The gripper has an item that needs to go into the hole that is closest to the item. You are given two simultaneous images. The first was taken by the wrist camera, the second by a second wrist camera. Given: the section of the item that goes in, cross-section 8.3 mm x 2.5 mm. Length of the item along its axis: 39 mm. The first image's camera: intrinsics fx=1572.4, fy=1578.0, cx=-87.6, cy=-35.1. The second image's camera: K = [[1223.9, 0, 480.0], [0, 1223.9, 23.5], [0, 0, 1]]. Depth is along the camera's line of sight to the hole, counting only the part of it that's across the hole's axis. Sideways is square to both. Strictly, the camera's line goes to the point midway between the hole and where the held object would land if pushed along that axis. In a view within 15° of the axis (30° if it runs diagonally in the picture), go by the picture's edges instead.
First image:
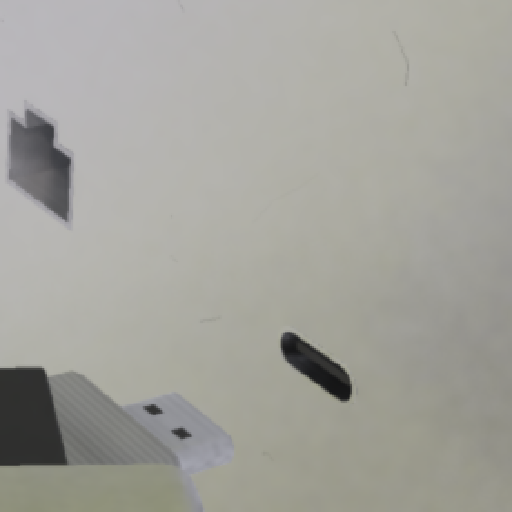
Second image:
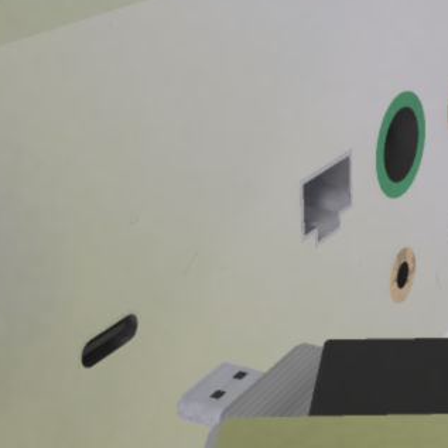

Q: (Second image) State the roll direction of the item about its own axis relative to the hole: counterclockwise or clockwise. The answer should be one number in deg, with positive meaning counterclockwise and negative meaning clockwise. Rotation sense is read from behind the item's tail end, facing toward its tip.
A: 1

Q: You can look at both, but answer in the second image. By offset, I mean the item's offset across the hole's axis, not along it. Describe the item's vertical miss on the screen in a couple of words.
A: Too far down

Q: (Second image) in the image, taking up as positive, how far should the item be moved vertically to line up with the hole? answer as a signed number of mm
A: +2.3 mm

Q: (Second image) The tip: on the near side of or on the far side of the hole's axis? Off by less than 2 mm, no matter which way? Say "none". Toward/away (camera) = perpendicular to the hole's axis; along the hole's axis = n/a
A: near side

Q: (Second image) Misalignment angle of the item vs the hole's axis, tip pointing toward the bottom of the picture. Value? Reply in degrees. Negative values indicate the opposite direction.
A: 0
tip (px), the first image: [202, 425]
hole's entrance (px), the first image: [315, 365]
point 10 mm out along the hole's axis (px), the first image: [216, 394]
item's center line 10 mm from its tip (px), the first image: [91, 458]
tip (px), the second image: [201, 388]
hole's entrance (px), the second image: [110, 340]
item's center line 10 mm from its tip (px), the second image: [289, 412]
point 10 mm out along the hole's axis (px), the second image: [189, 360]
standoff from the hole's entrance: 14.0 mm
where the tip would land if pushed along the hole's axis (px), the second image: [86, 358]
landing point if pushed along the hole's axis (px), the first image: [345, 383]
